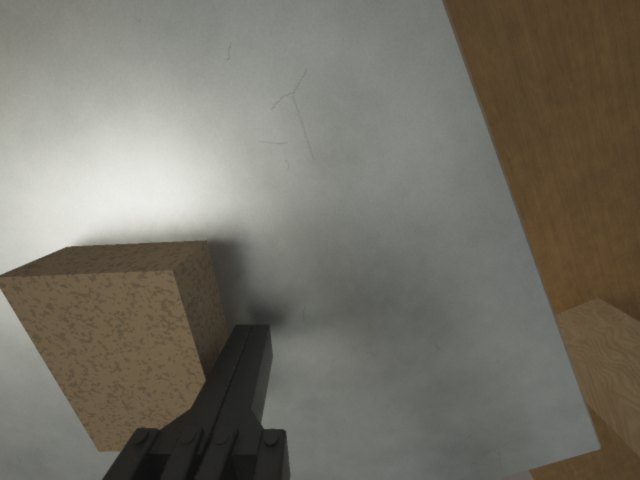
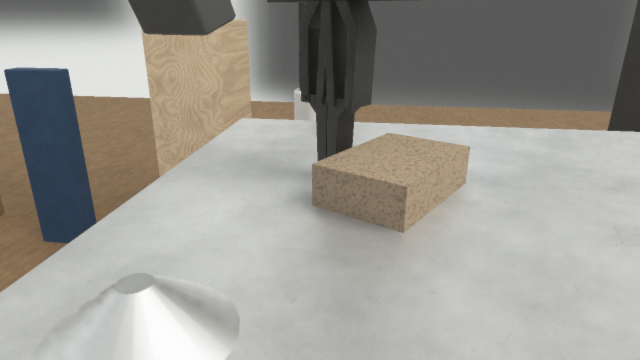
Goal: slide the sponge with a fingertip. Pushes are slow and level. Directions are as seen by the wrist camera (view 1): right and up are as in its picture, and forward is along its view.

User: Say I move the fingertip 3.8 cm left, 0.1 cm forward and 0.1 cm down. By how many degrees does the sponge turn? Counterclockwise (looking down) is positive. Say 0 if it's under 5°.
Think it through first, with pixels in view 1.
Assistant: The push goes from [254, 341] to [181, 342].
In view 1, it goes mostly left.
The center of mass is at [149, 351]. Projected to the push's height, it's at [155, 344].
The push's line passes through the center of mass.
Pushing left, through the center of mass, slides it with almost no turn.
Answer: 0
